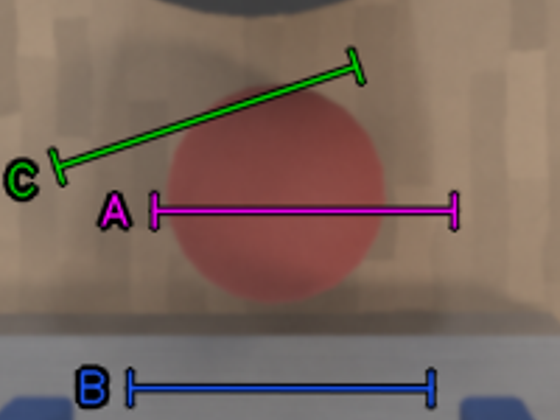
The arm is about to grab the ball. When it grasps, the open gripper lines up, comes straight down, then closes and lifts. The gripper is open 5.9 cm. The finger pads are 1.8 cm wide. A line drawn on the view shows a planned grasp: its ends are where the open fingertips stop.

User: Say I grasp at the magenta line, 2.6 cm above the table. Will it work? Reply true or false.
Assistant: true
